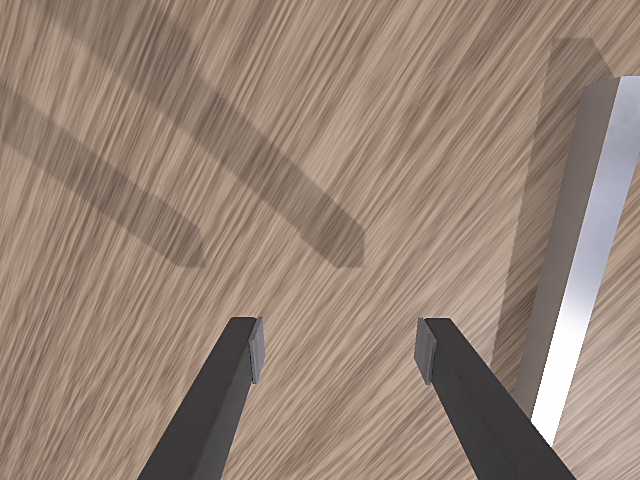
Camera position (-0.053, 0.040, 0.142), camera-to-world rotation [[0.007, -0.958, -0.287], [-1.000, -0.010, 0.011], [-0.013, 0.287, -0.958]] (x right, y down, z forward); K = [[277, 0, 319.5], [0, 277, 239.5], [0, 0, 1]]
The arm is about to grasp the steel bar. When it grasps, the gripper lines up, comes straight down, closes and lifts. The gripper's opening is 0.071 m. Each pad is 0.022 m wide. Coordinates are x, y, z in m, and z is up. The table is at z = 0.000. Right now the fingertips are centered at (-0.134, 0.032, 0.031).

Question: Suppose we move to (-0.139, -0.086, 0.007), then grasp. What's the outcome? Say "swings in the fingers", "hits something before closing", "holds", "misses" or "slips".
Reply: holds

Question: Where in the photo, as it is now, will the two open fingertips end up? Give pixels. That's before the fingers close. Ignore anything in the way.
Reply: (484, 320) and (614, 321)
